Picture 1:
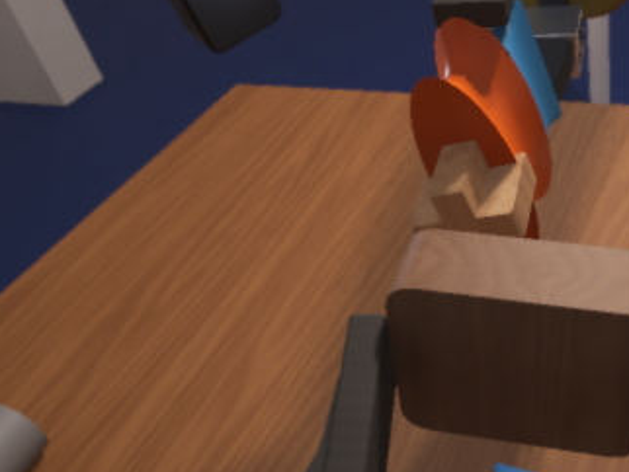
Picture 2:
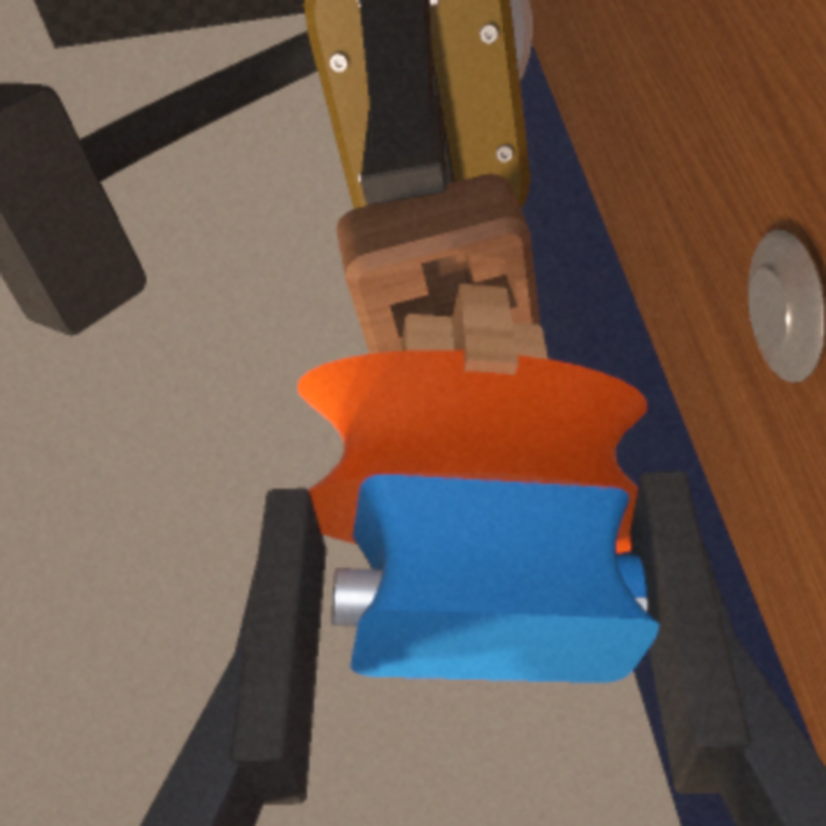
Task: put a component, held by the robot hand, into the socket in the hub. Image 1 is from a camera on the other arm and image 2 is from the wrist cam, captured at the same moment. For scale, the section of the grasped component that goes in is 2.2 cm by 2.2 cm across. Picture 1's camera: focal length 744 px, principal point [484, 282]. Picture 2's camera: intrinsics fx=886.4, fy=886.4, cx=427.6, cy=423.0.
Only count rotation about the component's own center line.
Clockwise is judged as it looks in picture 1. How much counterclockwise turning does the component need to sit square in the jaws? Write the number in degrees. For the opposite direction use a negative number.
-12
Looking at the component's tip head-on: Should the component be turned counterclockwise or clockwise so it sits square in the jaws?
Clockwise
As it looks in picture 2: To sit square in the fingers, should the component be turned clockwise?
No
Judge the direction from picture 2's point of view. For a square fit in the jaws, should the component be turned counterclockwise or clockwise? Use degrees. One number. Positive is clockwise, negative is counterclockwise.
-12
